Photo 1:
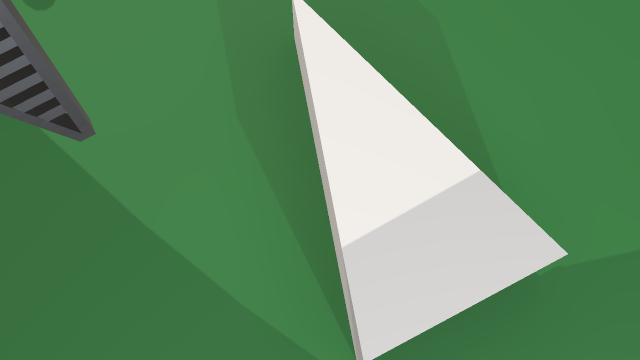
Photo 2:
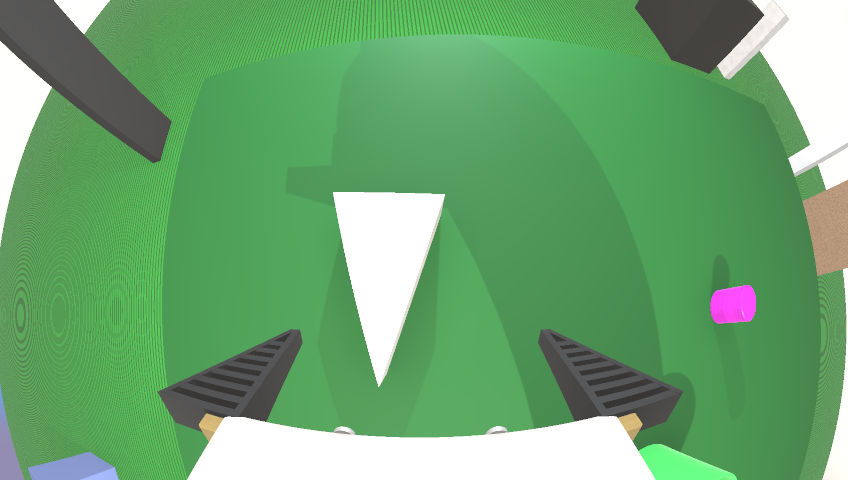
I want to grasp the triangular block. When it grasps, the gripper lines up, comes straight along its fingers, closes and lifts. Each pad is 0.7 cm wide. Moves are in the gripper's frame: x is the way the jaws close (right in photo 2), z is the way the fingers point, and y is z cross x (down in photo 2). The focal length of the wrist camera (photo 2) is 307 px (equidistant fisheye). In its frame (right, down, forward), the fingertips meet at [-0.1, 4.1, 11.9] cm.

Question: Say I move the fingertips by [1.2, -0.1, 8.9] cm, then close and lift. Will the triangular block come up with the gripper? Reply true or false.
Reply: false

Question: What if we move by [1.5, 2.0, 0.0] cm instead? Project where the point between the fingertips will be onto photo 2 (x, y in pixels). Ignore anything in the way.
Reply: [454, 376]

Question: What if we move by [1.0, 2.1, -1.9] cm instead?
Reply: [445, 411]

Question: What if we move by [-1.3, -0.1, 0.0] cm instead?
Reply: [387, 339]

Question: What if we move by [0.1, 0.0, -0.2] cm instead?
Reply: [423, 343]

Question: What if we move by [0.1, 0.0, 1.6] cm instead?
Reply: [422, 320]

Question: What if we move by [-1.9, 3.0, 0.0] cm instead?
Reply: [379, 392]

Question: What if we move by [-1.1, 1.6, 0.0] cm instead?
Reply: [394, 370]

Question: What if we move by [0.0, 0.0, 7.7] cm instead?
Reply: [420, 270]
